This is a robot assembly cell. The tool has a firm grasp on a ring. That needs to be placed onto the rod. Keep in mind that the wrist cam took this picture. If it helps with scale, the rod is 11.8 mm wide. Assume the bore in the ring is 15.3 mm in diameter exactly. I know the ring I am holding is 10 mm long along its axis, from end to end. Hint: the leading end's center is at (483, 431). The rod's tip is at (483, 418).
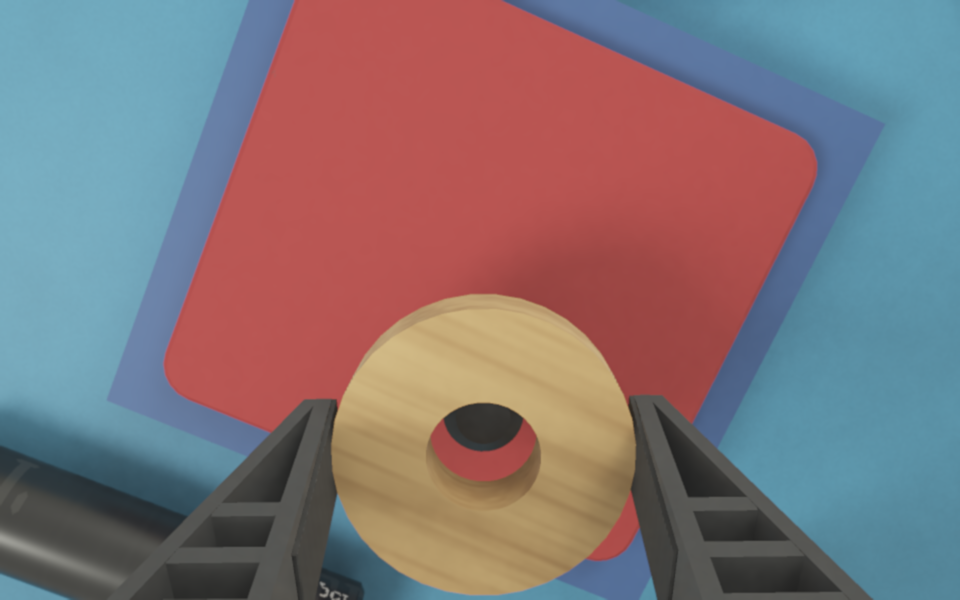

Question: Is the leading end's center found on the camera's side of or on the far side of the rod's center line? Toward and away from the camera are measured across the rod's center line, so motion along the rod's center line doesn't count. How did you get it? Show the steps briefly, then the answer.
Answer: Leading end at (483, 431), rod at (483, 418)
Gap along the axis ≈ 0.2 mm
Pushed straight on, it lands at (483, 430)
Its miss has a component of 12.7 px away from the camera
Scale that way ≈ 6.62 px/mm
Offset = 12.7 / 6.62 = 1.9 mm
Final answer: far side
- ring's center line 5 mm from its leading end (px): (483, 444)
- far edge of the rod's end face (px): (483, 443)
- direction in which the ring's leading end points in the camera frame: [0.00, -0.21, 0.98]
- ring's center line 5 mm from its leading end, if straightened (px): (483, 444)
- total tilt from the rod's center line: 0 degrees
